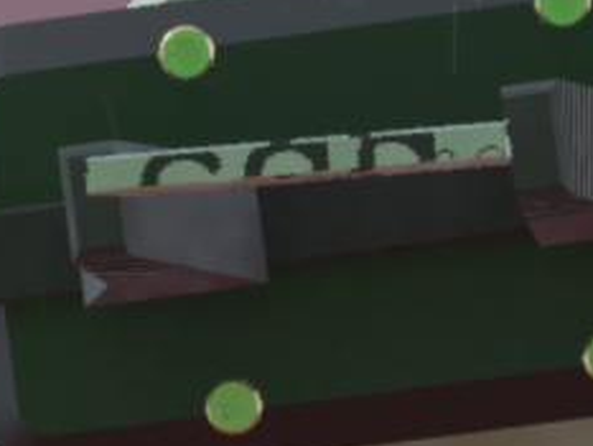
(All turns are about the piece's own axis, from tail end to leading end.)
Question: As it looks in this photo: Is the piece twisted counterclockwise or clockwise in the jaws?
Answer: Clockwise
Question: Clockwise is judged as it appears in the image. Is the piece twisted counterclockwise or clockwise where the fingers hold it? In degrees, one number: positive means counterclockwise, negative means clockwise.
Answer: -3
